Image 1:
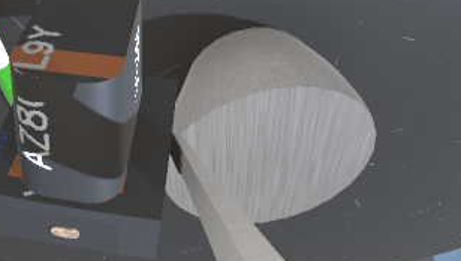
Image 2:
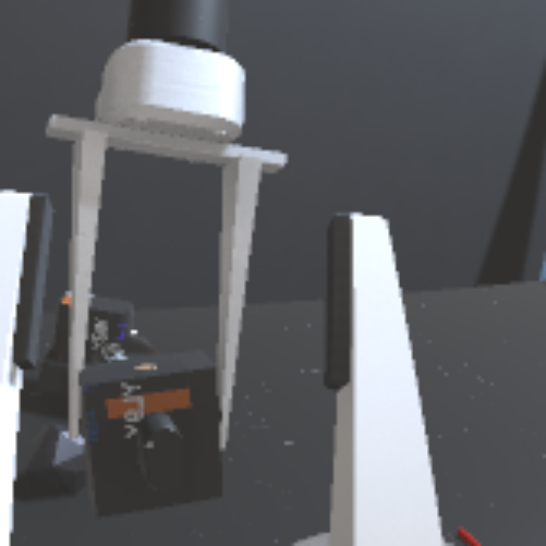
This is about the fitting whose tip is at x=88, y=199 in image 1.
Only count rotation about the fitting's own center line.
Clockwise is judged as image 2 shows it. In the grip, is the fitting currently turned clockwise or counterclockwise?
counterclockwise

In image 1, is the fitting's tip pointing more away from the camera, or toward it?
away

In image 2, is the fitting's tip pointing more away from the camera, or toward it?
toward
